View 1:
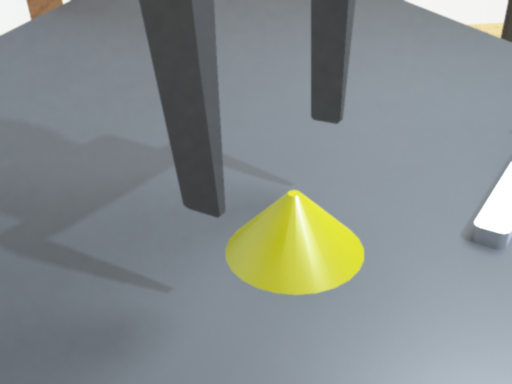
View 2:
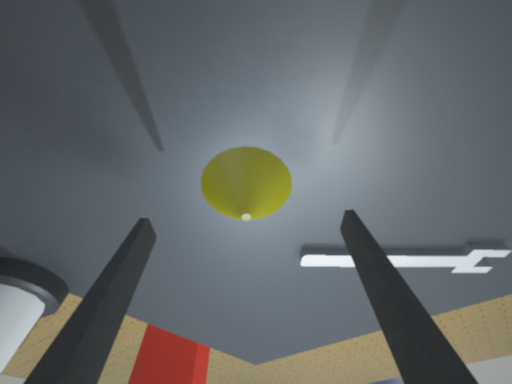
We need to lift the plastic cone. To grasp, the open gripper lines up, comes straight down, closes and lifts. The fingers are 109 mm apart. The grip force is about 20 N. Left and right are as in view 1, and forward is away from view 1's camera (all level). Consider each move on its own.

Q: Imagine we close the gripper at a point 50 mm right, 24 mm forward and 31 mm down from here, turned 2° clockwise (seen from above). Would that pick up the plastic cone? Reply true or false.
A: false

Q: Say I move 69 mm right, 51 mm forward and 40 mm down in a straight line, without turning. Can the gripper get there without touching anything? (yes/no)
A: no
